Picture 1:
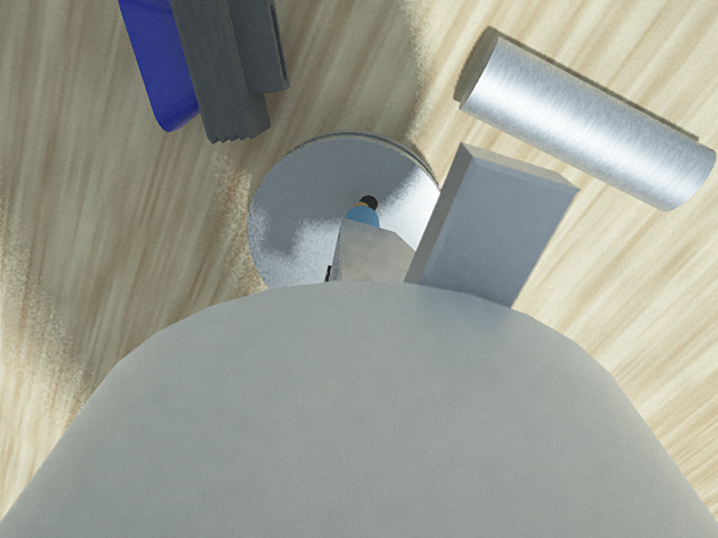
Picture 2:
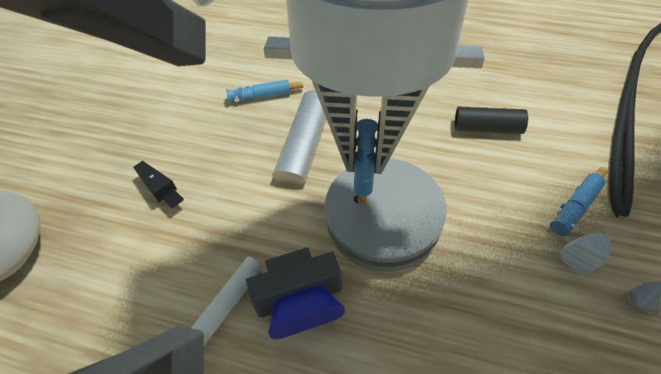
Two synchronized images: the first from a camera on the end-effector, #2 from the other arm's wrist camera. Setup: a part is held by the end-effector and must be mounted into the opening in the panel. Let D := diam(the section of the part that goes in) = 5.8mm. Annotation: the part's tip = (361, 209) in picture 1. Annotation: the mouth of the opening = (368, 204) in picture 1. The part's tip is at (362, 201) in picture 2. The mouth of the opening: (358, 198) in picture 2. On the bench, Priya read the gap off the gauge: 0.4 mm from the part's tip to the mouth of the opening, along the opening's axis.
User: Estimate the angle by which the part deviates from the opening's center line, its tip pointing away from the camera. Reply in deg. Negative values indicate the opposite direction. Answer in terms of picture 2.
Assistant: -5
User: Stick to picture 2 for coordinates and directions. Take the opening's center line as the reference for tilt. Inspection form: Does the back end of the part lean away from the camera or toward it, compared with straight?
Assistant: The back end leans 5° away from the camera.
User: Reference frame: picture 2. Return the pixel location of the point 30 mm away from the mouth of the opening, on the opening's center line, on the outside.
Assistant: (358, 169)
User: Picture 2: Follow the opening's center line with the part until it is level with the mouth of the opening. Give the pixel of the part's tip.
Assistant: (362, 201)
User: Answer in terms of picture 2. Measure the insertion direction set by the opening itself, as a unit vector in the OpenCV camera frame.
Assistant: [0.05, 0.59, 0.80]
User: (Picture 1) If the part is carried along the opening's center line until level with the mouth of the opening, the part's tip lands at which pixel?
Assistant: (361, 209)
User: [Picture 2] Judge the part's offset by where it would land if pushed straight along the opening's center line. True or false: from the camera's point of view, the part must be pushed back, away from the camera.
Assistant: True
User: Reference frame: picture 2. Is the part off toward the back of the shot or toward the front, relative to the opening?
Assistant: Toward the front
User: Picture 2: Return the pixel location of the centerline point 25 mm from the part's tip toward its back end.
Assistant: (364, 174)
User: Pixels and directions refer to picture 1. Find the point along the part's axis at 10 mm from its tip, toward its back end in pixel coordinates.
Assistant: (361, 220)
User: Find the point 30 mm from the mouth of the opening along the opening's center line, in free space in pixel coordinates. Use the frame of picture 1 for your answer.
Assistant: (362, 236)
